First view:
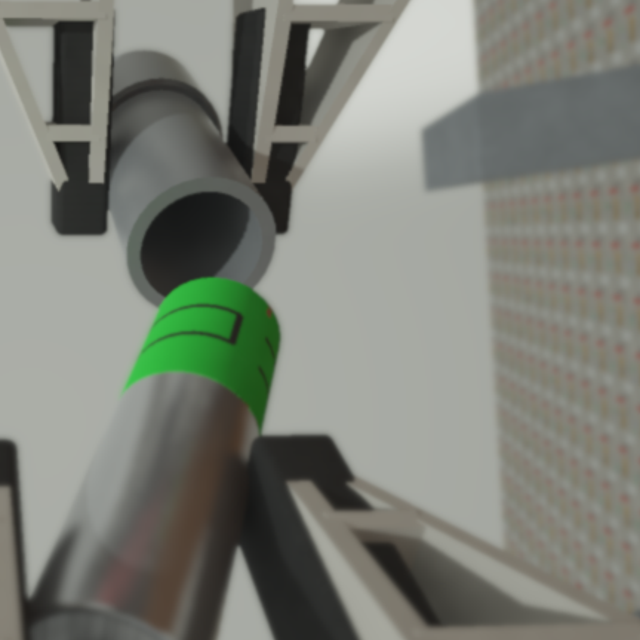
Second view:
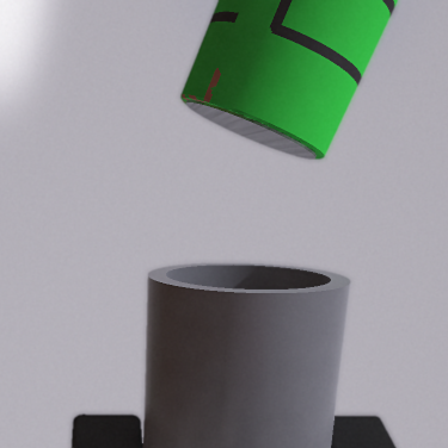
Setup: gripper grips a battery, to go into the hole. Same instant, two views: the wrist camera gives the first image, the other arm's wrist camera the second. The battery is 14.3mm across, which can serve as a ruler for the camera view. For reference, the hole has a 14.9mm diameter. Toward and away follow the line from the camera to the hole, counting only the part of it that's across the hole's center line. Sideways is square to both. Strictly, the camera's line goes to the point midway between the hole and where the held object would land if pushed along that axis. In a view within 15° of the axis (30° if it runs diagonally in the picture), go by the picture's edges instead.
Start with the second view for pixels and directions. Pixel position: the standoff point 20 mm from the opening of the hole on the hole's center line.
(264, 30)
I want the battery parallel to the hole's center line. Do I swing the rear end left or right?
Left
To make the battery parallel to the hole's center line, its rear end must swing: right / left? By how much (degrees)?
Left, 21°
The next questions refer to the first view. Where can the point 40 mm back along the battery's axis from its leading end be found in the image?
(136, 580)
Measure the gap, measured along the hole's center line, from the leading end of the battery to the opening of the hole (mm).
12.4 mm
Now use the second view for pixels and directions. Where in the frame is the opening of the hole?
(247, 275)
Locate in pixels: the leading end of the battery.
(250, 131)
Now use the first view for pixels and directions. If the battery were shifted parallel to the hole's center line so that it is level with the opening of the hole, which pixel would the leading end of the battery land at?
(194, 282)
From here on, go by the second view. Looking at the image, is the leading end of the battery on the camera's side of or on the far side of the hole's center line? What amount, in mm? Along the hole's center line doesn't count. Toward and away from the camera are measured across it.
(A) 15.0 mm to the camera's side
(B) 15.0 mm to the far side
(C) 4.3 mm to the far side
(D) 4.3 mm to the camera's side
C
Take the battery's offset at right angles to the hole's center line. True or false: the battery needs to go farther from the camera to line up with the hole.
False
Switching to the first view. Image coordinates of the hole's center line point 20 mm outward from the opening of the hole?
(240, 334)
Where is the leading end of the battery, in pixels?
(216, 333)
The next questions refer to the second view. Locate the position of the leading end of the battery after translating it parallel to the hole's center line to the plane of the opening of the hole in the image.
(240, 269)
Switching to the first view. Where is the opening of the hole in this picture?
(201, 250)
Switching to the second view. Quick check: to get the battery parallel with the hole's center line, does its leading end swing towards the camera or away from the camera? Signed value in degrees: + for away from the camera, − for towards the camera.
5
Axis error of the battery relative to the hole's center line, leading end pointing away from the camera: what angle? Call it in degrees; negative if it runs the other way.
-5
